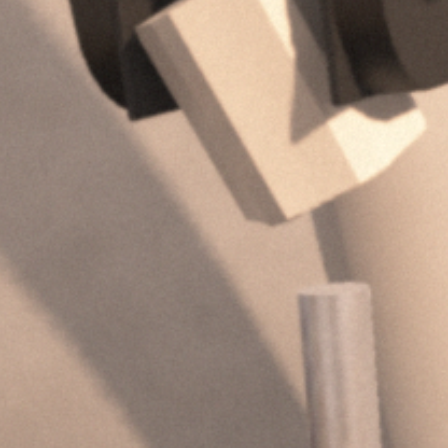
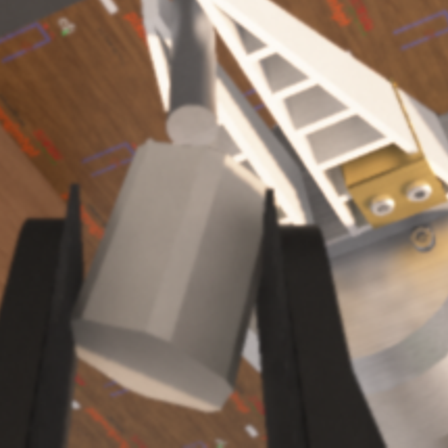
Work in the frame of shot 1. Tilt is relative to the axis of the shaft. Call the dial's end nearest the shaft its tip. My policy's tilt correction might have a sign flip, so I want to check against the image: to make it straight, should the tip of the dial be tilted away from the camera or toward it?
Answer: The tip should be tilted toward the camera.
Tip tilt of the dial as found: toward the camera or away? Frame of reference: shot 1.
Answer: As found, the tip is tilted 9° away from the camera.
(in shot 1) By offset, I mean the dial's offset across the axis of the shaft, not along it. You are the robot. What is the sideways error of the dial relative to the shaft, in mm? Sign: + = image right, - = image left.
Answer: +1 mm
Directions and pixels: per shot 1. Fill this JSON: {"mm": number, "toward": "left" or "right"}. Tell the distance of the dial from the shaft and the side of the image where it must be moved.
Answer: {"mm": 1, "toward": "left"}
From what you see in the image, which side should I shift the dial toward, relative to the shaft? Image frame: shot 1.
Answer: The left
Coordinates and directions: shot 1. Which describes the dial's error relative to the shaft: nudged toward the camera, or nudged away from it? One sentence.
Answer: It's nudged toward the camera.
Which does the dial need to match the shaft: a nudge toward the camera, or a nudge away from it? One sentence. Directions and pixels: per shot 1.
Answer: It needs a nudge away from the camera.
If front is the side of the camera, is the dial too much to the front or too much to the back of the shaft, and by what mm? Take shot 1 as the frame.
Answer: Too much to the front, 1 mm.
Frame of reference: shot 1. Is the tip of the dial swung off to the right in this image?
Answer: Yes.
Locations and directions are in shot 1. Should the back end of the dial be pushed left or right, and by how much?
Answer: Right, 24°
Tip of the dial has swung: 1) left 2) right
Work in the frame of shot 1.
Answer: 2
